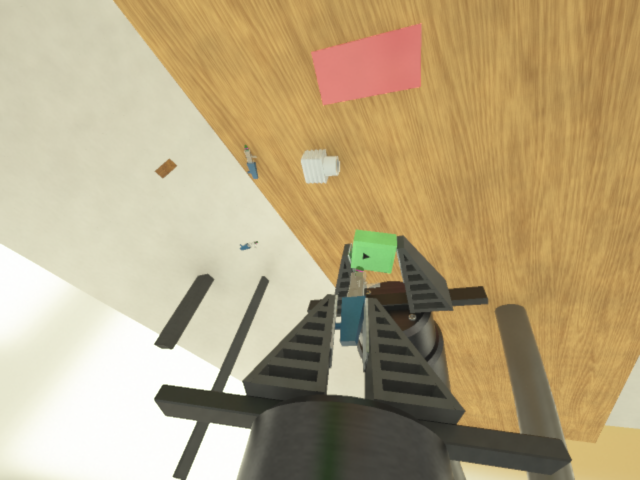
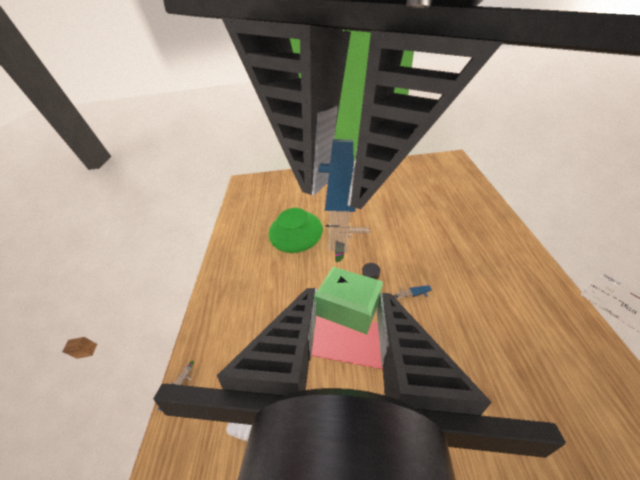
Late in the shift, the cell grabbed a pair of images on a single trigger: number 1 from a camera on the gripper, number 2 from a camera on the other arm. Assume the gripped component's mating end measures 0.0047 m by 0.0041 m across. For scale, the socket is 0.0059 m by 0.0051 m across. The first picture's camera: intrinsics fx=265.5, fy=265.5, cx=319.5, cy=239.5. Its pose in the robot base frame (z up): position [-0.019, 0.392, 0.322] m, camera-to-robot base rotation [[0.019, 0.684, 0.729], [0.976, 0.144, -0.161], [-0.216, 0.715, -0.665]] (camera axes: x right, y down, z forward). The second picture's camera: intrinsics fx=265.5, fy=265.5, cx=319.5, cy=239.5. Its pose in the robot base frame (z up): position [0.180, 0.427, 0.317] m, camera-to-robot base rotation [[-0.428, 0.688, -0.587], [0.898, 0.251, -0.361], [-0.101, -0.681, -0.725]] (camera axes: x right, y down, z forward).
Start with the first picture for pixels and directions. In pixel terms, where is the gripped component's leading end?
(359, 267)
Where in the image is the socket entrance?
(365, 256)
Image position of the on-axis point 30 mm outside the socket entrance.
(361, 288)
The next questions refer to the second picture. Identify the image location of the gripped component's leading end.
(337, 261)
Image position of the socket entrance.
(341, 280)
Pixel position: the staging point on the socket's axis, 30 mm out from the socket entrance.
(345, 228)
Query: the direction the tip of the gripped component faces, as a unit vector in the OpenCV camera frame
[0.01, 0.82, 0.58]
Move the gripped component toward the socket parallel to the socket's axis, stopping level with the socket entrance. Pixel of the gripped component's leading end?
(337, 278)
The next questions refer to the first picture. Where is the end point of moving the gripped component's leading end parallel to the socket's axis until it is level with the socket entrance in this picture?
(361, 256)
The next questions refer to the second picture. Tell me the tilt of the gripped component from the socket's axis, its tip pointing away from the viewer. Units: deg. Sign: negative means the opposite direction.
0
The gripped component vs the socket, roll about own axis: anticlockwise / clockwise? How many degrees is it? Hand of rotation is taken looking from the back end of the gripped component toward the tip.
Hard to tell from this view: probably between 5 degrees anticlockwise and 39 degrees anticlockwise. I'd look again from closer, or from another side.
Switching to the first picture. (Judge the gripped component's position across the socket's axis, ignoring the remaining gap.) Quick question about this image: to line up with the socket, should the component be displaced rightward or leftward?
It should be displaced rightward.
